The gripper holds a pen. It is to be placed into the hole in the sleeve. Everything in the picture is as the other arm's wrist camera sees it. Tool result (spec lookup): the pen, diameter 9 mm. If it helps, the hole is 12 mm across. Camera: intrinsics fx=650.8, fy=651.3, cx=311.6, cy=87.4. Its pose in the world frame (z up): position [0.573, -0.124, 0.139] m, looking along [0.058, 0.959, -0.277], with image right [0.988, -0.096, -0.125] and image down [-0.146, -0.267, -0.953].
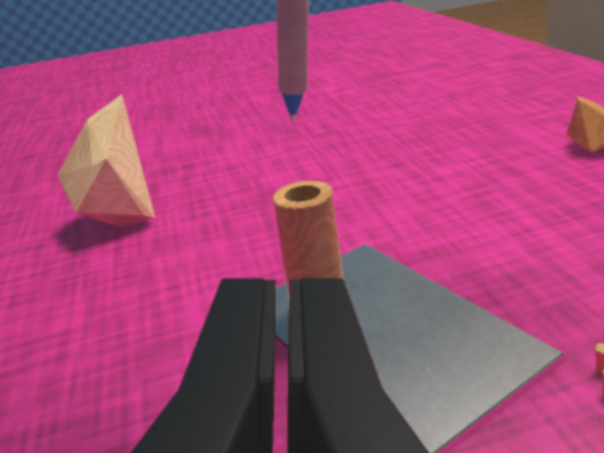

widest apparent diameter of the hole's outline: 37 px
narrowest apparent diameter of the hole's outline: 16 px
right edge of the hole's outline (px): [320, 190]
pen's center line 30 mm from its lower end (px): [292, 28]
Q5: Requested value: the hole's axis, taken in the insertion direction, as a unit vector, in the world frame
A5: [0.00, 0.00, -1.00]
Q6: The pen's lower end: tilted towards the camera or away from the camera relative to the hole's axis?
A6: away
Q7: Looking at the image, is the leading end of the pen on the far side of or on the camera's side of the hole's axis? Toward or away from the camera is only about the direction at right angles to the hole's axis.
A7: camera's side
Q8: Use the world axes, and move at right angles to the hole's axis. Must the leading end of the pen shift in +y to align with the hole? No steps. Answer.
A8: yes
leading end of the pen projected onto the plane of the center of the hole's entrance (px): [303, 198]
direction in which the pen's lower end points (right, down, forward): [-0.01, 0.91, 0.42]
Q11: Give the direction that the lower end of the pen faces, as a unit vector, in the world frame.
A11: [-0.12, 0.16, -0.98]
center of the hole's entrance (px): [302, 193]
